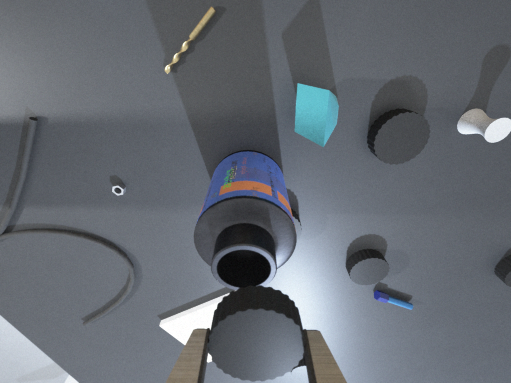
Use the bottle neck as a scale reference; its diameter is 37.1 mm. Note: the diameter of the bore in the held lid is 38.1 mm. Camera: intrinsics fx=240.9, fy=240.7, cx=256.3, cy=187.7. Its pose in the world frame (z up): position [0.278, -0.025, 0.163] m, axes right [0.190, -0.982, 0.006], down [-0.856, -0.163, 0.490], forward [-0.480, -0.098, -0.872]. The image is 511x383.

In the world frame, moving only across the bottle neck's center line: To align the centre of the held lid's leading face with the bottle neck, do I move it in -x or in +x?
+x
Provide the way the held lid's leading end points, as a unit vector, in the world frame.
[-0.19, -0.03, -0.98]
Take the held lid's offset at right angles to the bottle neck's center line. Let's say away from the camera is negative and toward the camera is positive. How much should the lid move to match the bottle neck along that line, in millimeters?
+8.4 mm
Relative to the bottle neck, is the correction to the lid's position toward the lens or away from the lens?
Toward the lens
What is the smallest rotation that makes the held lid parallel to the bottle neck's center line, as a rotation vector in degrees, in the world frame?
[2, -11, 0]
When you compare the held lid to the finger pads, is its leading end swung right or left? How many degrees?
0°
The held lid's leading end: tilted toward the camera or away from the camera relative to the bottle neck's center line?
Away
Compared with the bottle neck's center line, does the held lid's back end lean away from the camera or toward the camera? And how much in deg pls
Toward, 11°
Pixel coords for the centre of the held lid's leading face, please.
[256, 321]
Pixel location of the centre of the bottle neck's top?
[243, 269]
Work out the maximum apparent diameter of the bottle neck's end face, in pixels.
64 px
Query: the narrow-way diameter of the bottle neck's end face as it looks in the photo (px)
45 px
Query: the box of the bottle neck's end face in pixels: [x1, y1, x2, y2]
[212, 245, 275, 290]
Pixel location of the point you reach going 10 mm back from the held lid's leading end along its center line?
[256, 339]
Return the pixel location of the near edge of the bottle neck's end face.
[244, 245]
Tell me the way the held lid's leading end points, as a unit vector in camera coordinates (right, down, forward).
[-0.01, -0.32, 0.95]
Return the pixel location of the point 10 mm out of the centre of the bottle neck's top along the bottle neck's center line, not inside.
[243, 284]
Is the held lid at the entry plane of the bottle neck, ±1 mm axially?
No
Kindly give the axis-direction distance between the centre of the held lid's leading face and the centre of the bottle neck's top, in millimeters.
24.1 mm
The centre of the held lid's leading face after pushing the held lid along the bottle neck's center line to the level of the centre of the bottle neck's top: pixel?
[256, 280]
